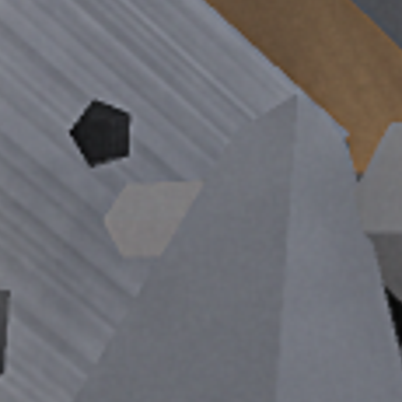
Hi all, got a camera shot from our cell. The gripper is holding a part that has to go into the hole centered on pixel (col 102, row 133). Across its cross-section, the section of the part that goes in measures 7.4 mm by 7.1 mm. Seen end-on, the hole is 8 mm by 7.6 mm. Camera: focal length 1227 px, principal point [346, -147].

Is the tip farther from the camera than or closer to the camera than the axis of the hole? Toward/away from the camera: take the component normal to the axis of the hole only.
closer

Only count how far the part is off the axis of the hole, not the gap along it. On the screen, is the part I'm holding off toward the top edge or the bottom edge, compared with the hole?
bottom

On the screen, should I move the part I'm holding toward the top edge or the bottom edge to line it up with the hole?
top

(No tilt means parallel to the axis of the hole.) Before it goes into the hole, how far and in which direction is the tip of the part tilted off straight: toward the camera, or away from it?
9° toward the camera

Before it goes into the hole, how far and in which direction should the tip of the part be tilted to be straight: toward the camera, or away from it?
9° away from the camera

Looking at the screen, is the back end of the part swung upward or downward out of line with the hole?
downward

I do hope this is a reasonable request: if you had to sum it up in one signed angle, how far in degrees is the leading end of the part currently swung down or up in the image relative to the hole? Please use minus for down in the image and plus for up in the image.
+2°

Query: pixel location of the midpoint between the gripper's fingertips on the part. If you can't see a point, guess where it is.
[346, 184]

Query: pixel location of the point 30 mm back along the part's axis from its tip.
[316, 218]

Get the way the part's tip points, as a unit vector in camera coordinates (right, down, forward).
[-0.67, 0.22, 0.71]

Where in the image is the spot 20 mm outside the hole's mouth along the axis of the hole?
[175, 117]

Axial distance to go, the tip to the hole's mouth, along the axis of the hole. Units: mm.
11.0 mm

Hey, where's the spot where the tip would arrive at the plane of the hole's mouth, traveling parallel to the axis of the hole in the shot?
[96, 222]
